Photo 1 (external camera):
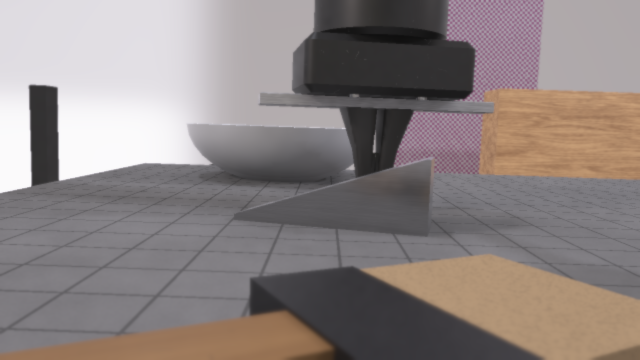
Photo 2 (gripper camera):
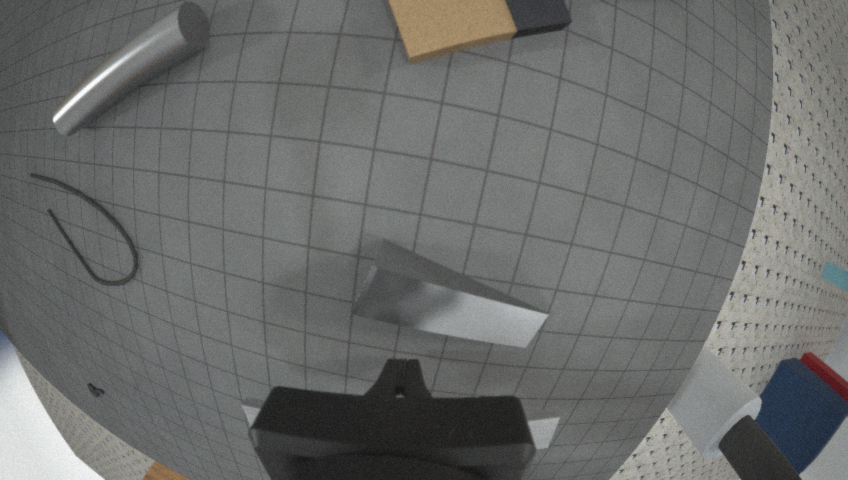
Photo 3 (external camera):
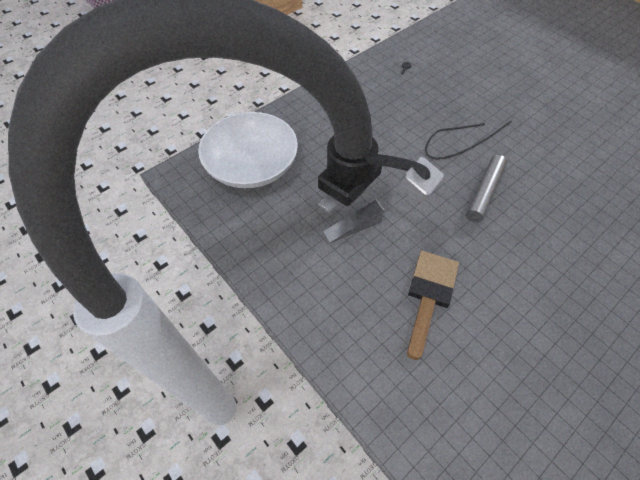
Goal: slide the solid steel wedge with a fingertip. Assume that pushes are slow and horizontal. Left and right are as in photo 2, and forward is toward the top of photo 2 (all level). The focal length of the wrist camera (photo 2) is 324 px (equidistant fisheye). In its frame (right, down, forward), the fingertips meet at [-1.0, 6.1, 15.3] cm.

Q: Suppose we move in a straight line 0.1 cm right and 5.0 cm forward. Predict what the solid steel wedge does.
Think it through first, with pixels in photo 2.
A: The push goes from [403, 362] to [403, 269].
In photo 2, it goes mostly up.
The center of mass is at [438, 298].
The push's line passes left of the center of mass.
Pushing up, left of the center of mass, turns it clockwise.
Answer: It slides, and turns clockwise by about 30° (seen from above).

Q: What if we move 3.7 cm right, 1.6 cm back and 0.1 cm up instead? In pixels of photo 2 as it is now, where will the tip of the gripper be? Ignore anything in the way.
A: [474, 386]

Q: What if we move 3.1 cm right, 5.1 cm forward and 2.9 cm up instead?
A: [481, 299]
